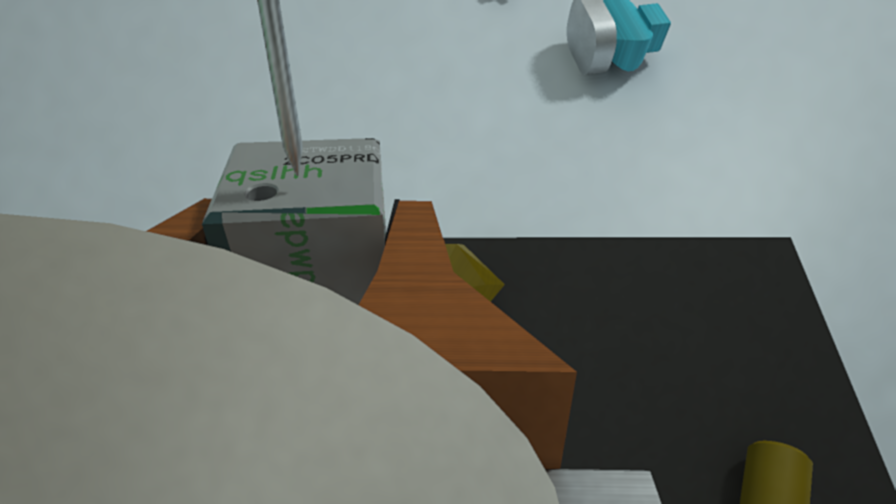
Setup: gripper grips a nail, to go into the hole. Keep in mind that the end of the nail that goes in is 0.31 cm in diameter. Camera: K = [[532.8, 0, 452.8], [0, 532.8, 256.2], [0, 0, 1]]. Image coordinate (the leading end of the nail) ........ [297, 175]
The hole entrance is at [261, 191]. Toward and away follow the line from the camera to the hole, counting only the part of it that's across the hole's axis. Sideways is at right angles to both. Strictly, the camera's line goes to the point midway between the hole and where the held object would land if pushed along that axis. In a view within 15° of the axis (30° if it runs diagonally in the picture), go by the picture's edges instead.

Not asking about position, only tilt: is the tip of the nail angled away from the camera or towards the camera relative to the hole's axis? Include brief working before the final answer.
If it were straight, the nail would be seen about 60° from end-on
It's seen about 80° from end-on
Its tail end leans 80 - 60 = 20° away from the camera, so its tip points towards the camera
Answer: Towards
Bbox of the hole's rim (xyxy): [246, 184, 276, 199]
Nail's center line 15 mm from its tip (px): [281, 77]
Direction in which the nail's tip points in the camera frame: [0.06, 0.94, 0.35]
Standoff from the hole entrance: 2.6 mm
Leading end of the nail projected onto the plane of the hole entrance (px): [300, 189]
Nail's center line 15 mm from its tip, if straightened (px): [280, 83]
